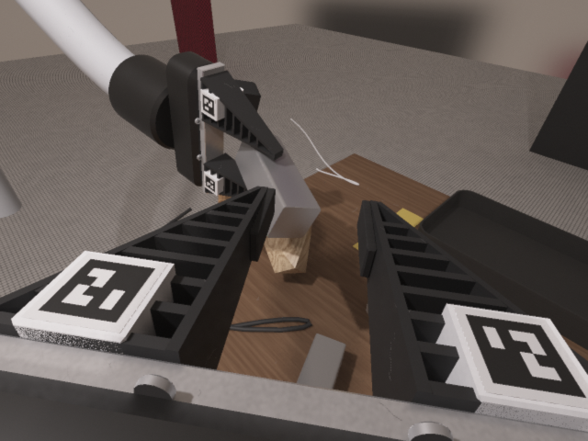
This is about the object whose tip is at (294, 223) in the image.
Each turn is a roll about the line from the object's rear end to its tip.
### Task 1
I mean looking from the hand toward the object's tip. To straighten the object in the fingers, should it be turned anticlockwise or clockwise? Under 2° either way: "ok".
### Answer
clockwise

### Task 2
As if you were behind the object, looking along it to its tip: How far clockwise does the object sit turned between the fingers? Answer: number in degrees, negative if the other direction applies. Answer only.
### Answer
-16.0

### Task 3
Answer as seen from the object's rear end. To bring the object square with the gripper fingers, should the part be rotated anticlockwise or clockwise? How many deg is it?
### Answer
clockwise, 16.0°
